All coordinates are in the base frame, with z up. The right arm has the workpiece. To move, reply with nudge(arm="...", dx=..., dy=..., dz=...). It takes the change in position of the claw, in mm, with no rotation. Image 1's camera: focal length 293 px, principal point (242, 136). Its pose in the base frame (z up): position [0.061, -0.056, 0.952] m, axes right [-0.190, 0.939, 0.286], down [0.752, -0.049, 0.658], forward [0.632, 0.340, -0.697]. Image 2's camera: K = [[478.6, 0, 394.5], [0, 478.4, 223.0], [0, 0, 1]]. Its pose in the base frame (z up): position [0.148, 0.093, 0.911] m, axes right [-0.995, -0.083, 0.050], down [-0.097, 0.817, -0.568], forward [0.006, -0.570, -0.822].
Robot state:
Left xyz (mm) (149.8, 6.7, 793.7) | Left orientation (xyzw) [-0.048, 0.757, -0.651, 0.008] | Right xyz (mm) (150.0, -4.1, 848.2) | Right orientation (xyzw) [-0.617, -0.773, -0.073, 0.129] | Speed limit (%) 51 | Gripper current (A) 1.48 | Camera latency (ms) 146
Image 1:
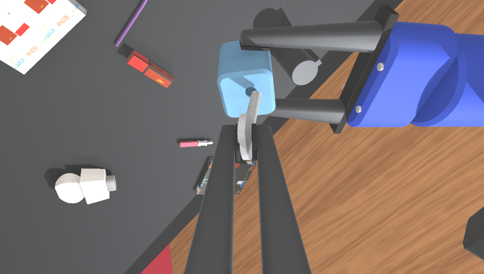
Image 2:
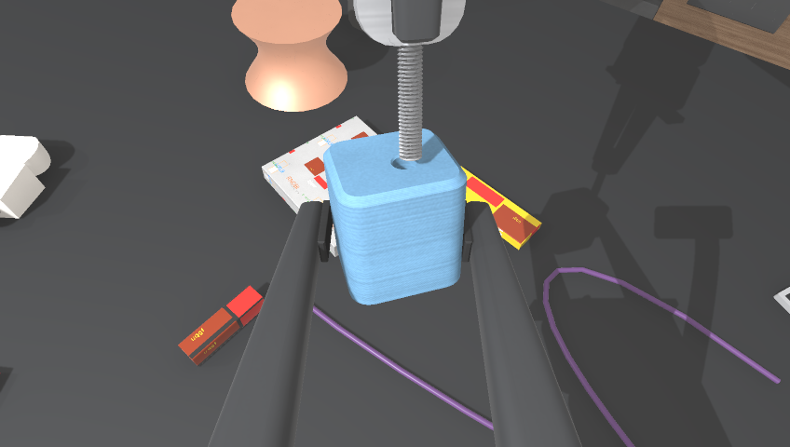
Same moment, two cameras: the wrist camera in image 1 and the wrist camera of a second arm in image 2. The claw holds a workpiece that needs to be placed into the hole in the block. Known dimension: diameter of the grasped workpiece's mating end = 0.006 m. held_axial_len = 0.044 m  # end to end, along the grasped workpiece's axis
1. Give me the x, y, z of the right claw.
(150.0, -4.1, 848.2)
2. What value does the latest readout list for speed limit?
51%
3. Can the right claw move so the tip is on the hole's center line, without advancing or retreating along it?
nudge(arm="right", dx=1.5, dy=-2.7, dz=-1.0)
